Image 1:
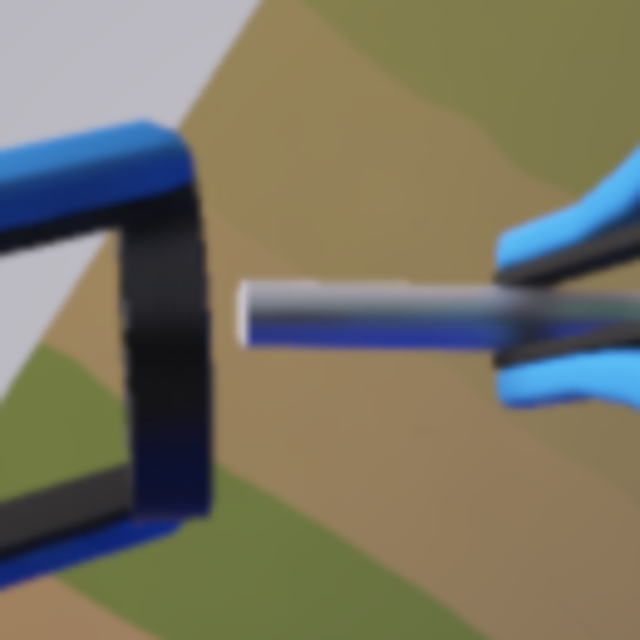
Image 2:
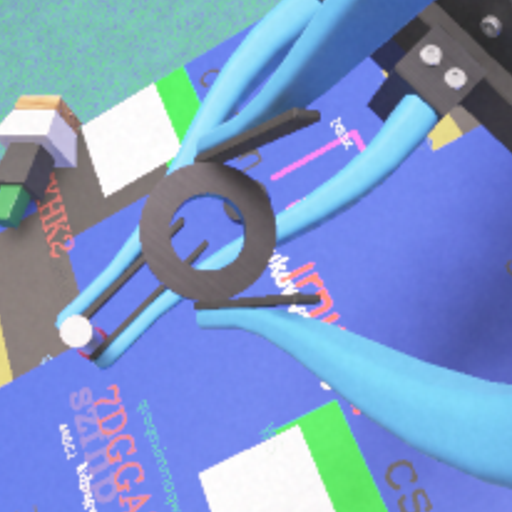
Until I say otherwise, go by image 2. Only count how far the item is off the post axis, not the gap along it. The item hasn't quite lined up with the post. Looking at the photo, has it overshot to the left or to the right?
It has overshot to the right.
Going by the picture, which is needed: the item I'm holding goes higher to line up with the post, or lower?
lower
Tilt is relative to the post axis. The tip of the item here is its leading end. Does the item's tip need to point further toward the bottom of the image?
Yes
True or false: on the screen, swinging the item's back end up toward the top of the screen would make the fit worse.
False
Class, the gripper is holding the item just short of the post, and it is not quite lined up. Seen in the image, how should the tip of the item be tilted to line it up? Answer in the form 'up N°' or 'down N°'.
down 4°
